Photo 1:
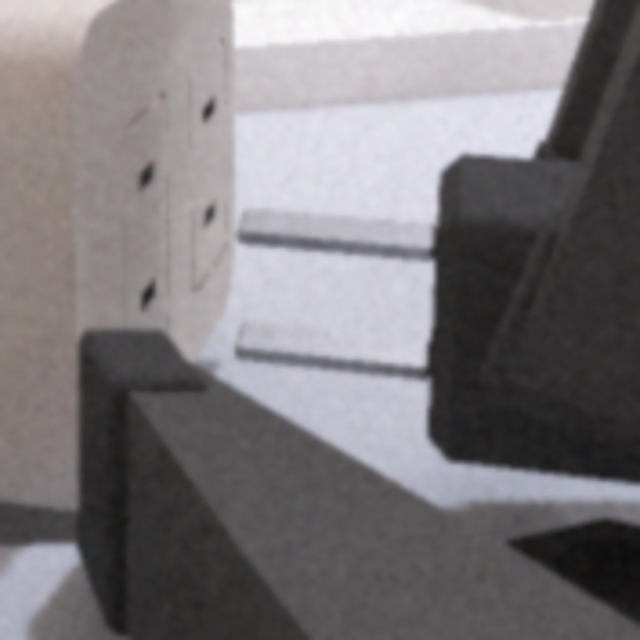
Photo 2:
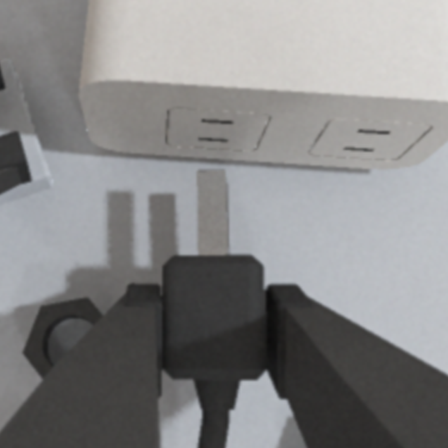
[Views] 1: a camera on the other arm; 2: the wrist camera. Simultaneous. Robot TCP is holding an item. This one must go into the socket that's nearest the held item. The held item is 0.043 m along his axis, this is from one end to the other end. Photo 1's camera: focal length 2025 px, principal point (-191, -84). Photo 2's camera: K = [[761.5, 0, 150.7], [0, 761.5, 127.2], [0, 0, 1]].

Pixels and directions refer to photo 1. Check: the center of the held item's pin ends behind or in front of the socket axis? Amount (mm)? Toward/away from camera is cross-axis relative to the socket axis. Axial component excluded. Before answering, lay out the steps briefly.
Photo 1: tip at (239, 283), socket at (147, 236)
Photo 2: tip at (212, 176), socket at (215, 131)
Let g be the gap along the axis, d the offset away from photo 1's camera, and s the offset downward in photo 1
s ≈ 4.1 mm
In photo 1 it looks 9.5 mm out along the axis: 0.98 g + 0.21 d = 9.5
In photo 2 it looks 0.0 mm across the axis (right is positive): 0.94 d - 0.34 s = 0.0
Solving: g = 9.4 mm, d = 1.5 mm
=> Behind, 1.5 mm
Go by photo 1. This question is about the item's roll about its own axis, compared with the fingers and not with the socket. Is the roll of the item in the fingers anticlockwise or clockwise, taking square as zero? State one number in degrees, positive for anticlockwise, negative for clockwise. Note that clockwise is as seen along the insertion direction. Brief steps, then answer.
Across its tip, its midline runs from (237, 346) to (240, 218)
Square in the fingers, that would run from (236, 350) to (241, 215)
So it's rolled about 8° anticlockwise
=> 8
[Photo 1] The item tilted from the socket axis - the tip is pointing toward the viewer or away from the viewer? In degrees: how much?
Toward, 4°
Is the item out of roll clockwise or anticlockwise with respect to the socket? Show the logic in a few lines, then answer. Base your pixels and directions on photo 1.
Across its tip, its midline runs from (237, 346) to (240, 218)
Matched to the socket, that would run from (236, 349) to (241, 215)
So it's rolled about 7° anticlockwise
=> Anticlockwise
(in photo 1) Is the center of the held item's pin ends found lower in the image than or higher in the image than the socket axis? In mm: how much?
Lower, 4.1 mm
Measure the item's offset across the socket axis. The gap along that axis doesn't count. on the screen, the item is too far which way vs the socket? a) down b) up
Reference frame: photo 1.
a
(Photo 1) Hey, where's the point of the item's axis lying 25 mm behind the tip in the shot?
(497, 308)
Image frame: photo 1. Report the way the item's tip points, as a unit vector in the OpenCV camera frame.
[-0.95, -0.04, 0.31]
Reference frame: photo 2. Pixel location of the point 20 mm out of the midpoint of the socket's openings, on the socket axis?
(211, 218)
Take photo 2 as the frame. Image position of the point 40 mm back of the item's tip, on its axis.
(216, 361)
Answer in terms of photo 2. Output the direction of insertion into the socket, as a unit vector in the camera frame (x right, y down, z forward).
[0.07, -0.94, 0.32]
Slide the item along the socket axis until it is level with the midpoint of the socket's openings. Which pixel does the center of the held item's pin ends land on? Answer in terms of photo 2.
(214, 137)
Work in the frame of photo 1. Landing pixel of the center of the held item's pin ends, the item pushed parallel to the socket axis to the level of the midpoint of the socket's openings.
(148, 275)
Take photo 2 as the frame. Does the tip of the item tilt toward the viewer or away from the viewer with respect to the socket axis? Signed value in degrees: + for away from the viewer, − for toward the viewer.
-2
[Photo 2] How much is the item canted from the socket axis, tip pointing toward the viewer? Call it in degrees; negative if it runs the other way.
2
